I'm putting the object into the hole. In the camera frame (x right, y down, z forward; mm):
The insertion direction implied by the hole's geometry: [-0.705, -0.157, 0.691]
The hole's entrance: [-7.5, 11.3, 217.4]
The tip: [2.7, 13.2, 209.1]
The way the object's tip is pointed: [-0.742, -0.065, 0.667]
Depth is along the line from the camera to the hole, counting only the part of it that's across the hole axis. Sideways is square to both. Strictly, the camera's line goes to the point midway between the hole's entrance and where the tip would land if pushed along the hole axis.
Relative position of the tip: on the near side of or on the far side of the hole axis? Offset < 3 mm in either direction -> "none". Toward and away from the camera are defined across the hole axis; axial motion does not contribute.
none
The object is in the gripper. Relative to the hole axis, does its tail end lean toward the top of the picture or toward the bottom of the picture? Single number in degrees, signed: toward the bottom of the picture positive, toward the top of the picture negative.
-6
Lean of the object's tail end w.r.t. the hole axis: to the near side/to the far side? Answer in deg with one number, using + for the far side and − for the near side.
1
